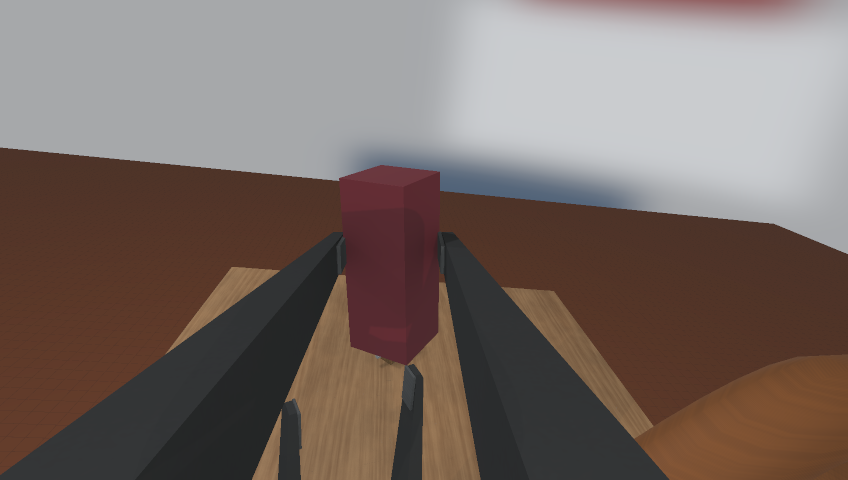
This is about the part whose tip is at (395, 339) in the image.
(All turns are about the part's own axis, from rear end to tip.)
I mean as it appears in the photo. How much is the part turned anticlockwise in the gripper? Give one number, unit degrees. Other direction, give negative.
-30
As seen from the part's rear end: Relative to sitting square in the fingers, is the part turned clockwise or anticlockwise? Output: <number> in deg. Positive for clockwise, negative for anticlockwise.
30
